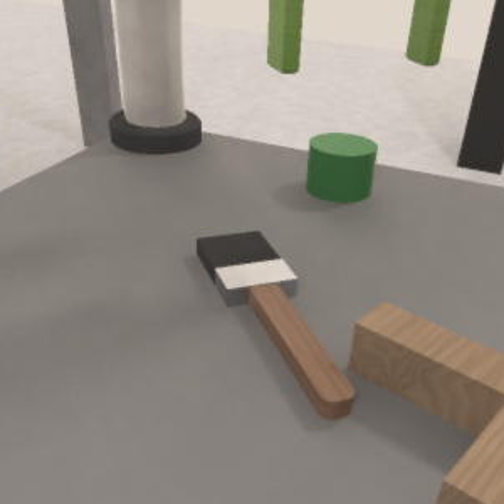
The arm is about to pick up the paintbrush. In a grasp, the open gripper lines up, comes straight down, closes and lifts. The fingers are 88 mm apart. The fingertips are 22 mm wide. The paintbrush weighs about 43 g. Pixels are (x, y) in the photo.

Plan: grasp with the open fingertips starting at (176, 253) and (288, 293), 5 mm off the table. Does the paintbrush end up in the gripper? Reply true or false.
false
